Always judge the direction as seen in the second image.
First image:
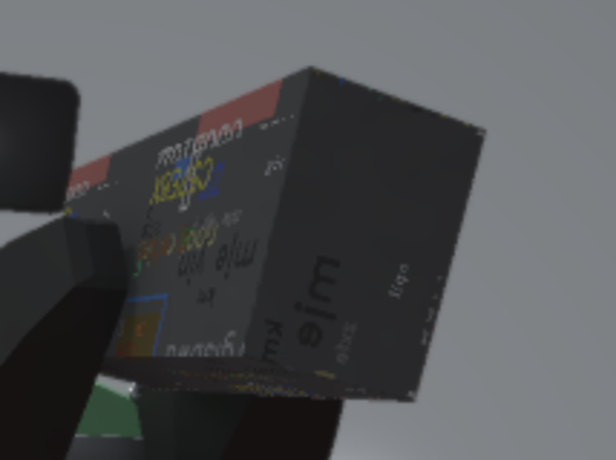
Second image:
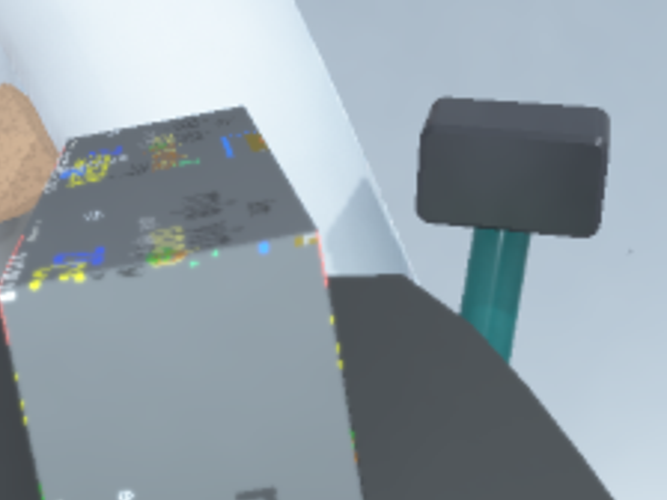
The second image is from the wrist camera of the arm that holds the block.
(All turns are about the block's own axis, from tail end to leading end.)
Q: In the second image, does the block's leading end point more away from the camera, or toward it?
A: Away
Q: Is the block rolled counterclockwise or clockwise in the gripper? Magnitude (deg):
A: 10 degrees counterclockwise
